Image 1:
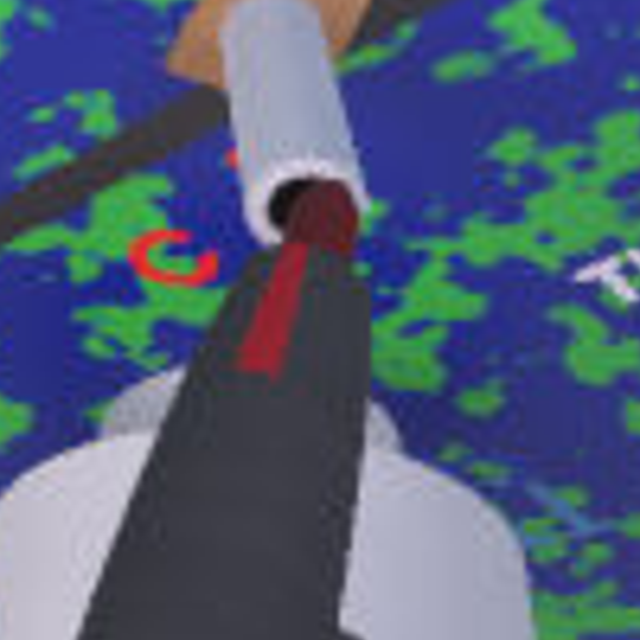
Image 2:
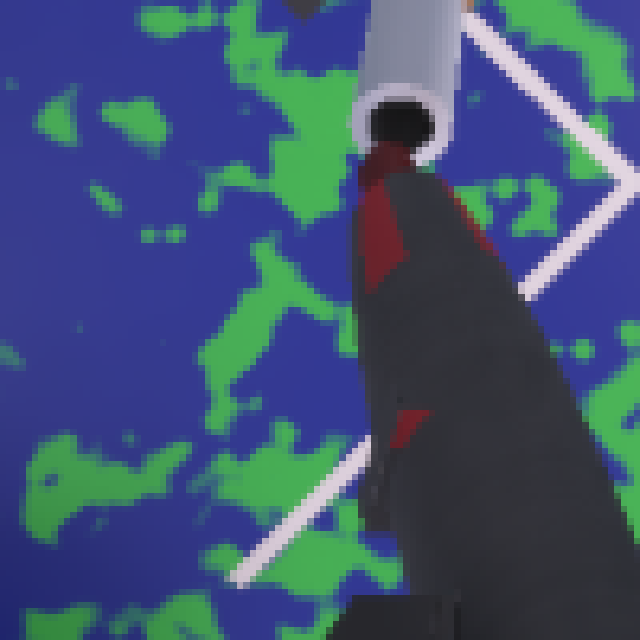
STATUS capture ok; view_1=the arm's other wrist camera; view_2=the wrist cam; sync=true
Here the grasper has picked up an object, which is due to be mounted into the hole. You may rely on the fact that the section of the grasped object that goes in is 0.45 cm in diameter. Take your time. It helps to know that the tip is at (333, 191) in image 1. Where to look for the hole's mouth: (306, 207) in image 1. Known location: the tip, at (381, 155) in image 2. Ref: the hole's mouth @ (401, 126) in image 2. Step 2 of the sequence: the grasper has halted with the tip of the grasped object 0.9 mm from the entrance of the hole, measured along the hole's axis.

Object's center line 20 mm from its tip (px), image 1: (260, 451)
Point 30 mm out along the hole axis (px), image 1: (385, 593)
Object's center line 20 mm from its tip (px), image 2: (442, 334)
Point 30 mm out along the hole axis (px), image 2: (344, 515)
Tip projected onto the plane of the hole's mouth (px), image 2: (382, 147)
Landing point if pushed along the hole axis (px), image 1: (331, 182)

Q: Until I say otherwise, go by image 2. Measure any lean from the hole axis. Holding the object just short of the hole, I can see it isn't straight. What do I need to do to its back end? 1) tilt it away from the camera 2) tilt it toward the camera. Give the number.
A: 1

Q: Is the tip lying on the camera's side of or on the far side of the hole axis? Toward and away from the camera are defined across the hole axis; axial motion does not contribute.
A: Far side

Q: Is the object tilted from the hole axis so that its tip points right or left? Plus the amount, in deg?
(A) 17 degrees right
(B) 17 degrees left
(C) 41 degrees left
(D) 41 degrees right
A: B

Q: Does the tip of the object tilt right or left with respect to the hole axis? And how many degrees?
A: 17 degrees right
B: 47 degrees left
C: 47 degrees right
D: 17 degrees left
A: D
